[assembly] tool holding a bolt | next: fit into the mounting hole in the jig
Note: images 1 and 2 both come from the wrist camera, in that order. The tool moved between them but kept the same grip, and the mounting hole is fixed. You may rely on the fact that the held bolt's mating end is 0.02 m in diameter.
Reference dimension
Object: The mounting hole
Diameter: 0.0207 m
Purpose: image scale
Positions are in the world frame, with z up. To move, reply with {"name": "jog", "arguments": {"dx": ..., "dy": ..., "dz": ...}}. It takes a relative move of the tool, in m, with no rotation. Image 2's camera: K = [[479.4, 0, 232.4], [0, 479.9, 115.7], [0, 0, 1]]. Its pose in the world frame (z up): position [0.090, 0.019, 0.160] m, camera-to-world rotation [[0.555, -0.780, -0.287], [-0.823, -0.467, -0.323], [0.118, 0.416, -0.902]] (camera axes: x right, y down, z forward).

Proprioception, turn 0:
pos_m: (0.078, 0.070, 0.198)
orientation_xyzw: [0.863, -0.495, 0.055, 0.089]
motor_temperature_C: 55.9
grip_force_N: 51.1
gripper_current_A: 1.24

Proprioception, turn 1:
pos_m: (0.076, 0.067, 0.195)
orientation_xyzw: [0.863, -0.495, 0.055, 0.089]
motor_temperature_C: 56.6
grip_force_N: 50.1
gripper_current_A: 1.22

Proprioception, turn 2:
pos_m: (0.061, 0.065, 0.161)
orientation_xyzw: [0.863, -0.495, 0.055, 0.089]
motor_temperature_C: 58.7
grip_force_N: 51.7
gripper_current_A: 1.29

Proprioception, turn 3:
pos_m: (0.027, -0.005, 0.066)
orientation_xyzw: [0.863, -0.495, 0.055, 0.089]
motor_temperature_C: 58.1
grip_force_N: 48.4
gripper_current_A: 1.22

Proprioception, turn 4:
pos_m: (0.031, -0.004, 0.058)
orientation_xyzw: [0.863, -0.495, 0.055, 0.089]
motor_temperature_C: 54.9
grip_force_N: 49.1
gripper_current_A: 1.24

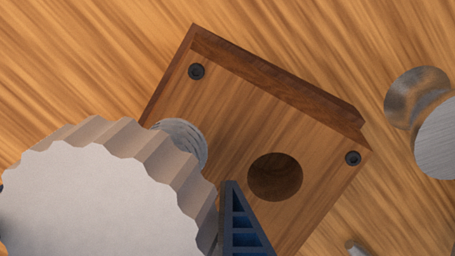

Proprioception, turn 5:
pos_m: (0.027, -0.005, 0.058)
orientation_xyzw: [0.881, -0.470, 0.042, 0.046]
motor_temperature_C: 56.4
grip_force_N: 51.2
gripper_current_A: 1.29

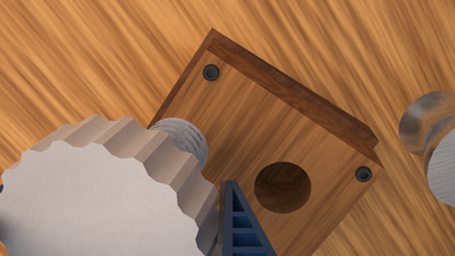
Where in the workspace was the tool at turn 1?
(0.076, 0.067, 0.195)
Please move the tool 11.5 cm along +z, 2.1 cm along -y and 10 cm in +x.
{"name": "jog", "arguments": {"dx": 0.100, "dy": -0.021, "dz": 0.115}}
